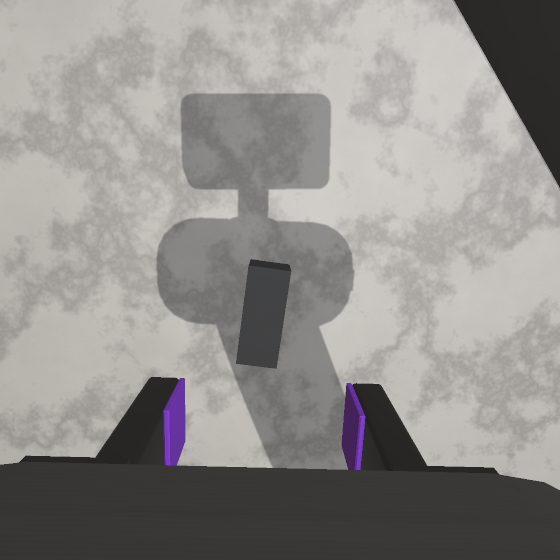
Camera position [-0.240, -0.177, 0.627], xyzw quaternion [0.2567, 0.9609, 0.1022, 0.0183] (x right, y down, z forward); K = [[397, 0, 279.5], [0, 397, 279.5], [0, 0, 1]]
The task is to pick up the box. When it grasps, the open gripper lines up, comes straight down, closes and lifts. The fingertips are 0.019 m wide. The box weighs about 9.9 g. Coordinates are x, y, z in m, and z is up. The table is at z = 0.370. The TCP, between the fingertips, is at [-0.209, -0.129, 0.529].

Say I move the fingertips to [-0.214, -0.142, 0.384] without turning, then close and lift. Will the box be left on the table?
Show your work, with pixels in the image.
Open fingertips: [230, 266] and [299, 269]
Their height above the table: 0.014 m
Way in: clear.
The fingers overlap it by 0.010 m from their tips.
Width at the pads: 0.025 m
Once gripped, the pads press on it head-on.
Weight: about 9.9 g
Center of mass: [263, 312], 0.028 m horizontally from the middle of where it's gripped
The pads can hold that.
Answer: No
